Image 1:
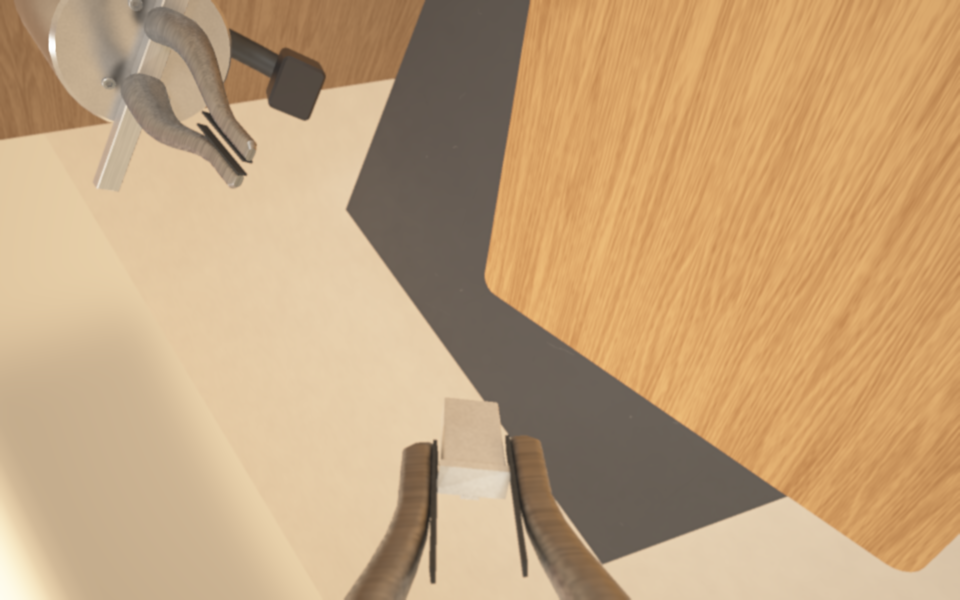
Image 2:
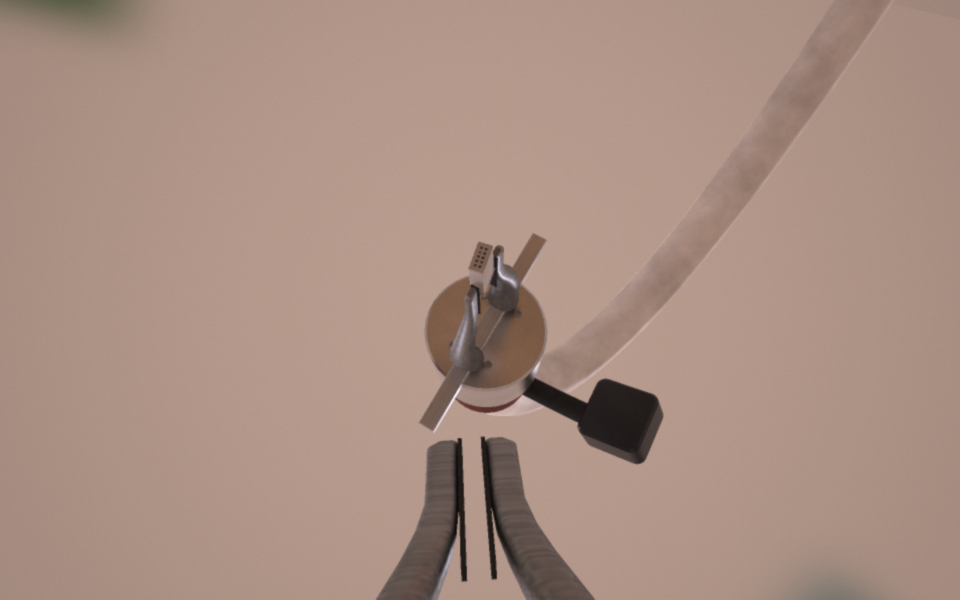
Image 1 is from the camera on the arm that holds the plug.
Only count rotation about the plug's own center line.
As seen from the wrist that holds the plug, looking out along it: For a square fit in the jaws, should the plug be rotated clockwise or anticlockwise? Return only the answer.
anticlockwise
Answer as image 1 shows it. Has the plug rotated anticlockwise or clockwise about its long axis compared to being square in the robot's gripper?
clockwise
